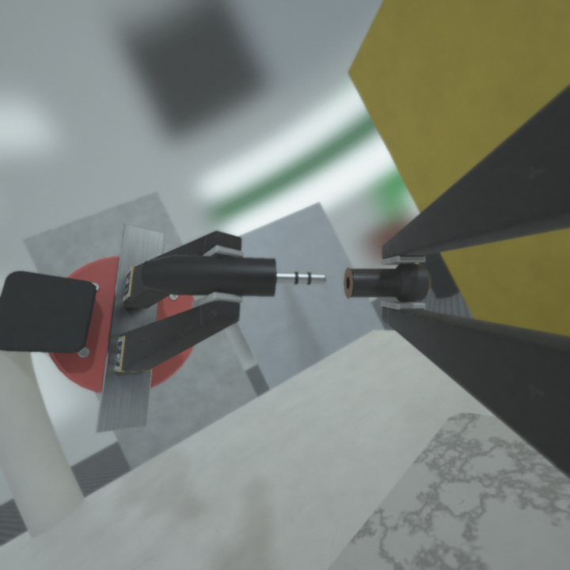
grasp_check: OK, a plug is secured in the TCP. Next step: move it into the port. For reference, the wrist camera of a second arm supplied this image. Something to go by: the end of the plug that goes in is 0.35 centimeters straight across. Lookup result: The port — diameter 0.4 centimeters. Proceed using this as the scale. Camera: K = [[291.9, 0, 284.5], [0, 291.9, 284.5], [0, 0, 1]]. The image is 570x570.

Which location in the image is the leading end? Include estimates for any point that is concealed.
(325, 278)
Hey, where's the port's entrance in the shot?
(348, 283)
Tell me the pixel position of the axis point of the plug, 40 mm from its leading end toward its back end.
(173, 274)
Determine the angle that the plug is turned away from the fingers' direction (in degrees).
61°
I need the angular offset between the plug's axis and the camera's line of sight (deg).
74°
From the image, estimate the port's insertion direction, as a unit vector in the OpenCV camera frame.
[1.00, 0.00, 0.07]
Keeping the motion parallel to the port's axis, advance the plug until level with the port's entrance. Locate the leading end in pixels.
(357, 278)
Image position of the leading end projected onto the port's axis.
(319, 283)
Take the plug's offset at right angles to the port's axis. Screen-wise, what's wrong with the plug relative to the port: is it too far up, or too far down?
It's too far up on the screen.
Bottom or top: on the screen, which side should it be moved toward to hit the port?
bottom
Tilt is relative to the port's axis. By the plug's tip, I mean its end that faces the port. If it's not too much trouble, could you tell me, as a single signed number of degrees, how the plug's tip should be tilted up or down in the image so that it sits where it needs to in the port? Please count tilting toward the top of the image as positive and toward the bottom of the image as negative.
+2°
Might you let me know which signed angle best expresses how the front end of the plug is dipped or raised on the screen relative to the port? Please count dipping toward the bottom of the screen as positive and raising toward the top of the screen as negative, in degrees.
+2°
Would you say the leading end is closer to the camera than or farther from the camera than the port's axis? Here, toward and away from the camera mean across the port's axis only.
closer
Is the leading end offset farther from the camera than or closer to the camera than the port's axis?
closer
